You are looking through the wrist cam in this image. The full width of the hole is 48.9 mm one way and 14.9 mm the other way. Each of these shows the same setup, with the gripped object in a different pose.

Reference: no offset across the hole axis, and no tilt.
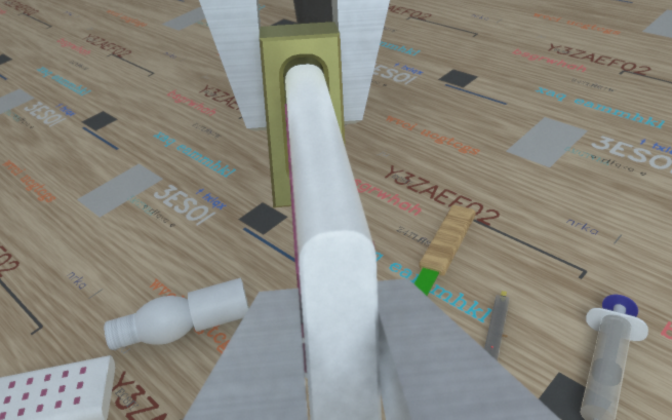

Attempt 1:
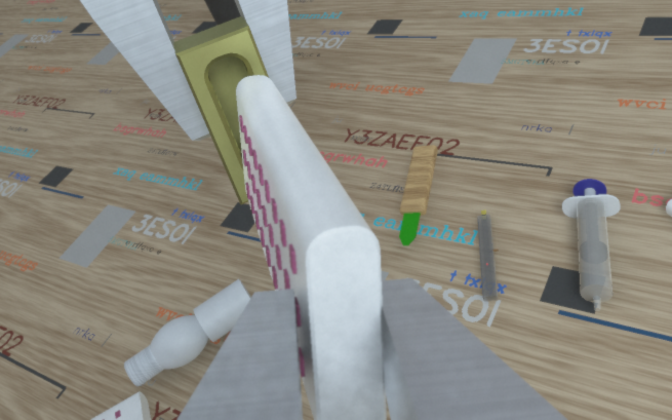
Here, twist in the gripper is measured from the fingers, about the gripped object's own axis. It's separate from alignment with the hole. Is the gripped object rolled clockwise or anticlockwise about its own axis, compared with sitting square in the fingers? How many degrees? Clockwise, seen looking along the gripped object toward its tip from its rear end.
0°
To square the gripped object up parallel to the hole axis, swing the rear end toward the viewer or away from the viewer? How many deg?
1° away
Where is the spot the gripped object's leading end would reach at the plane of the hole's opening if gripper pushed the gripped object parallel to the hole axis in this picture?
(252, 122)
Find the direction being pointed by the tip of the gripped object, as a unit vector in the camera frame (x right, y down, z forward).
[-0.23, -0.27, 0.94]
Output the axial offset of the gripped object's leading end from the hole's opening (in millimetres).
20.9

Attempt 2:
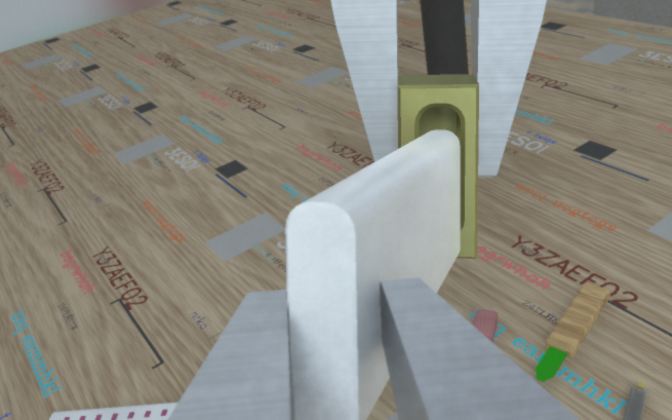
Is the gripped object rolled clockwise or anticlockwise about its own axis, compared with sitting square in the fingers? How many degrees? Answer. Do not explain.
3° clockwise
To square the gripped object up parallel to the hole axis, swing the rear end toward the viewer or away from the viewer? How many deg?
9° away
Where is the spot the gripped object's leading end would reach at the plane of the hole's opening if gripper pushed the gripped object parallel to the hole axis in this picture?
(440, 190)
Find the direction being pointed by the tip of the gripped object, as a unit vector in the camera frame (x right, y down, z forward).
[0.33, -0.09, 0.94]
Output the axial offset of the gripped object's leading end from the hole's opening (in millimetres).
5.2

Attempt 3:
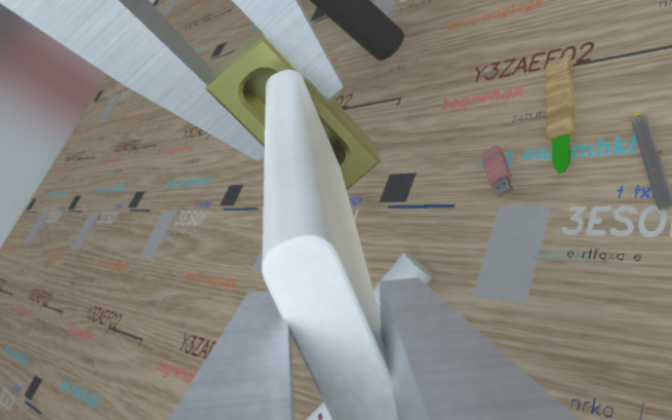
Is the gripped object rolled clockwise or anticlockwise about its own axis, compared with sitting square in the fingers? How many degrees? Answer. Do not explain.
18° anticlockwise
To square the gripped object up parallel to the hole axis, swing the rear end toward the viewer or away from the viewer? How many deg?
0°
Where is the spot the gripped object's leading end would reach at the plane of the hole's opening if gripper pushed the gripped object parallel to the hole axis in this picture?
(303, 123)
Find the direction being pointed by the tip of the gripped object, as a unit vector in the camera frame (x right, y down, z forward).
[-0.09, -0.30, 0.95]
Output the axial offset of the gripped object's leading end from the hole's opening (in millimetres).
9.4

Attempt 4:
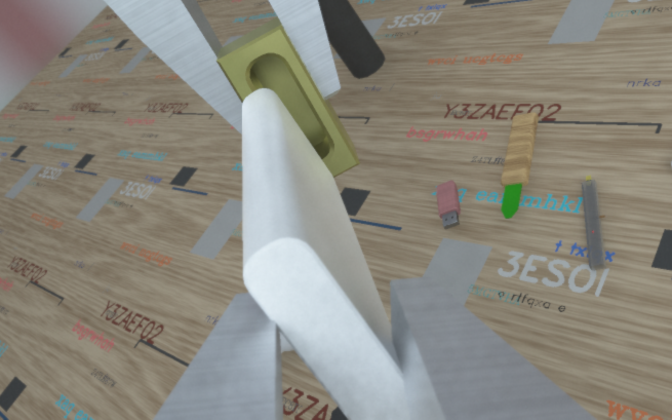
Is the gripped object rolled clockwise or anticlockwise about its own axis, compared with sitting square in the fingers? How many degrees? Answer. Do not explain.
29° anticlockwise
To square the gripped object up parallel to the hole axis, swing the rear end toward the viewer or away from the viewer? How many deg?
3° away
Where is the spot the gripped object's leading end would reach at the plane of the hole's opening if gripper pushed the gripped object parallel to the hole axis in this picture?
(287, 122)
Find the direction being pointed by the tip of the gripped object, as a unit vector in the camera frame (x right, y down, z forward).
[-0.13, -0.25, 0.96]
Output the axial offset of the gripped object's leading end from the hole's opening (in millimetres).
27.8

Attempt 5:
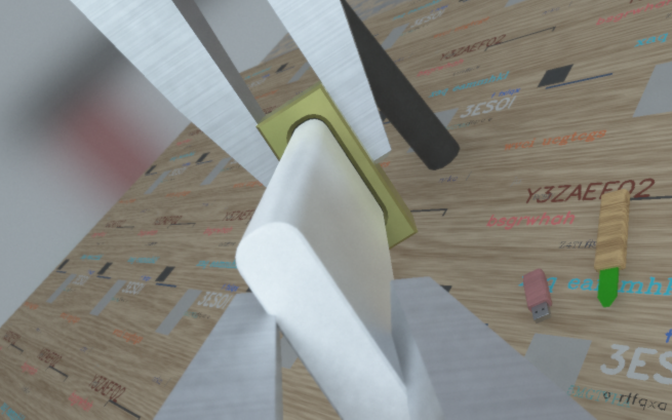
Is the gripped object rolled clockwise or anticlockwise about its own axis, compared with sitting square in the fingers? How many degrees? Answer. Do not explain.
29° anticlockwise
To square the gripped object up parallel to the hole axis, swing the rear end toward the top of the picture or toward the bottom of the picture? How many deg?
0°
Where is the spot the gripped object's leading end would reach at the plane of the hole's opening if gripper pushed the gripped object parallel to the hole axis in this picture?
(338, 176)
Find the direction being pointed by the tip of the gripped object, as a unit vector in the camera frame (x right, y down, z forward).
[0.03, -0.14, 0.99]
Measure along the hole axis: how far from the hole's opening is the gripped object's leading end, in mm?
Can't tell exactly when looking along the axis: probably 0 to 24 mm. A side view would help.

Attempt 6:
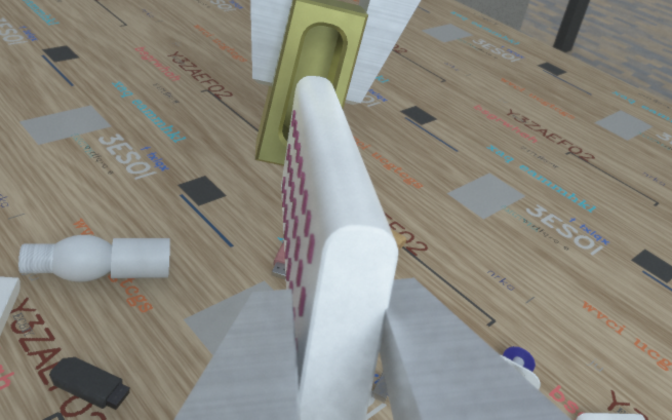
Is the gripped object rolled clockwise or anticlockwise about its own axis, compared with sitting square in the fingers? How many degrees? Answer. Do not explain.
12° clockwise
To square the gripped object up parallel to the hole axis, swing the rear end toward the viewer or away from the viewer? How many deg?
2° away
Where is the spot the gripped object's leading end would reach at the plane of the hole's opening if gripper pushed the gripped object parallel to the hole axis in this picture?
(304, 122)
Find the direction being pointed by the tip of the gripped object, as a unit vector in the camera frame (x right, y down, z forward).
[-0.09, -0.27, 0.96]
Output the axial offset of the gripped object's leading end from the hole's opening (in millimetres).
20.3
